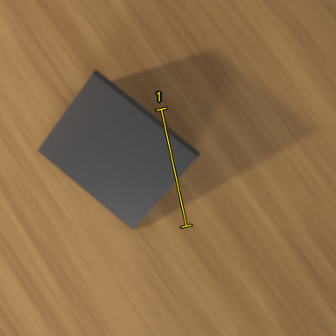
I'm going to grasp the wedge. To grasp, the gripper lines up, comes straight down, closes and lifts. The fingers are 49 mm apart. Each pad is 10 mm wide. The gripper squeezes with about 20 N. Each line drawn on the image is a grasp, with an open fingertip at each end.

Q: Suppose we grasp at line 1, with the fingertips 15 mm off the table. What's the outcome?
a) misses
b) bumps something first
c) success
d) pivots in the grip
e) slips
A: e
